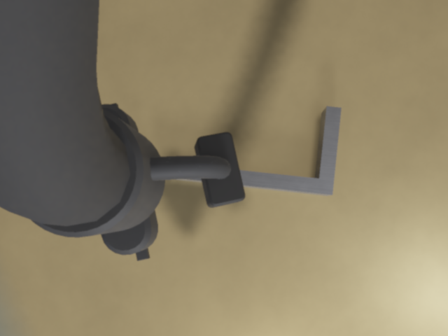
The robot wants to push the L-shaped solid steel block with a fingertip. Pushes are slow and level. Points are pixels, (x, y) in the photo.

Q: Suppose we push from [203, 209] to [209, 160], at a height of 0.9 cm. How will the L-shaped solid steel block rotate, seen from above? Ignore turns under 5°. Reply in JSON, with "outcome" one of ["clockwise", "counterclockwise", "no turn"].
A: {"outcome": "clockwise"}

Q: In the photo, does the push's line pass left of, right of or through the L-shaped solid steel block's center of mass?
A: Left of it

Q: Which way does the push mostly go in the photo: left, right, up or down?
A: up
